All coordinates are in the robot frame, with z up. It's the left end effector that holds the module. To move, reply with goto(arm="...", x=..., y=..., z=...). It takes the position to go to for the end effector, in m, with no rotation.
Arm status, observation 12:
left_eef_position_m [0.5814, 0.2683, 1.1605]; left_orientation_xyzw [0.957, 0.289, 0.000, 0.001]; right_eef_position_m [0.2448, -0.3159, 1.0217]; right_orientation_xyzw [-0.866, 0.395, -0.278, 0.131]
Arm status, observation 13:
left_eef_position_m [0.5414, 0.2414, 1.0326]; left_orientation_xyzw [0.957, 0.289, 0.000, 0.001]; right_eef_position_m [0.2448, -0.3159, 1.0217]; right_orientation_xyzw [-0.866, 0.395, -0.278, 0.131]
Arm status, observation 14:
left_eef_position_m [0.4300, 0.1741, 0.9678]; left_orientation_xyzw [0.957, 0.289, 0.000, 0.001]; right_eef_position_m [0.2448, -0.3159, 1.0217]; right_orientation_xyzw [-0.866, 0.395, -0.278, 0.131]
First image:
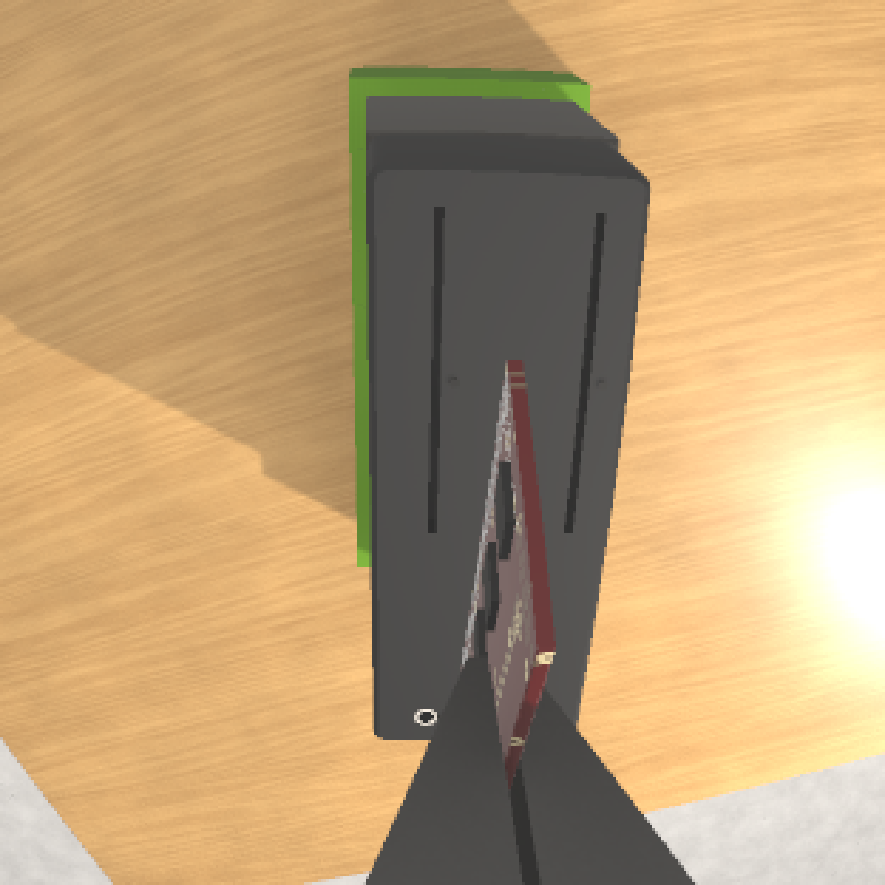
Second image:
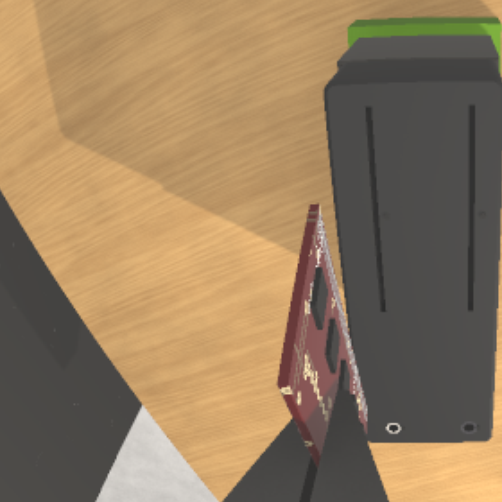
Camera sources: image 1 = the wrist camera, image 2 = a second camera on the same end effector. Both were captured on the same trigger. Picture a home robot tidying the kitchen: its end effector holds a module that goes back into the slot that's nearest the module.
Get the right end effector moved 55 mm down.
goto(arm="right", x=0.2448, y=-0.3159, z=0.9667)

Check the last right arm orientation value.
[-0.866, 0.395, -0.278, 0.131]
